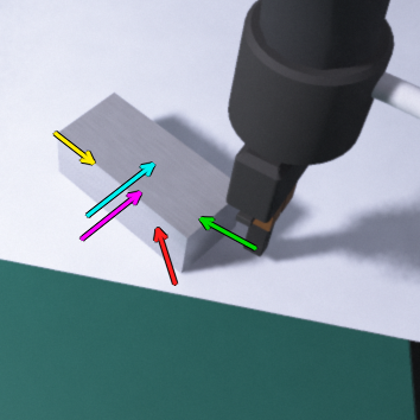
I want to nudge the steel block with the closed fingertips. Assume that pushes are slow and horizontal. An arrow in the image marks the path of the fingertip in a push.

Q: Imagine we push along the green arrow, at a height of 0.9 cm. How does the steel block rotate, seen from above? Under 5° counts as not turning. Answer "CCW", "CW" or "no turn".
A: no turn
